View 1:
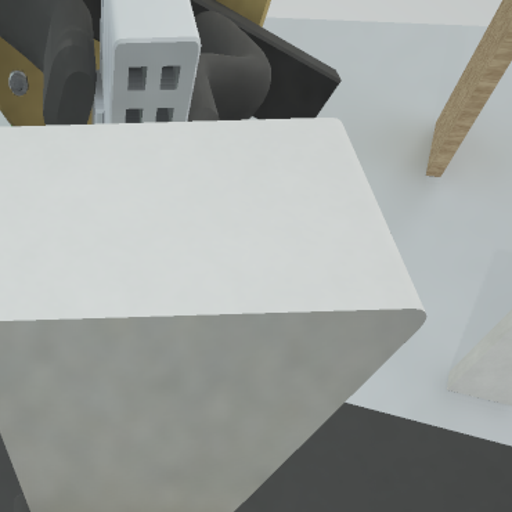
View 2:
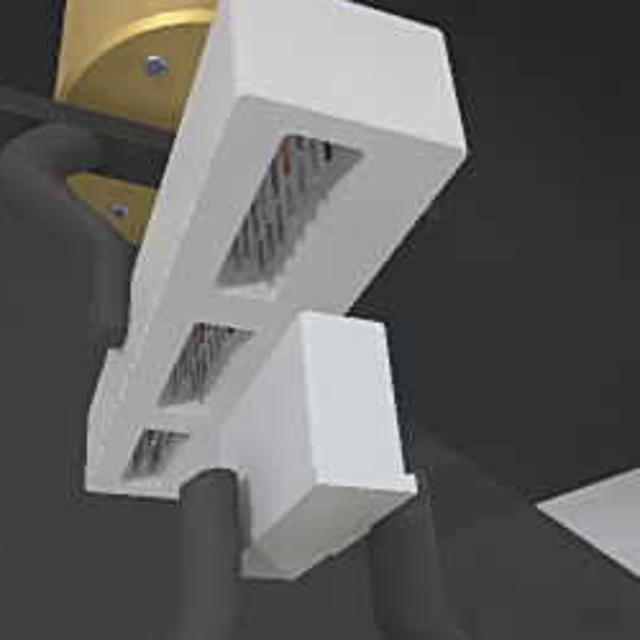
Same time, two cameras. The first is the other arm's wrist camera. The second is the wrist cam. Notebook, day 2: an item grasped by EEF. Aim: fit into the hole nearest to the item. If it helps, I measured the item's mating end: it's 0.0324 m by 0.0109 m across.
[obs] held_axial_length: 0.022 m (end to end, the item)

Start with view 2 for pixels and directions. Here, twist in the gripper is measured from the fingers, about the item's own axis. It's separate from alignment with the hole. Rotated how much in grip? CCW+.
-20°

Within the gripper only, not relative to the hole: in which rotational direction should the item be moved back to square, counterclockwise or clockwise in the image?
Counterclockwise
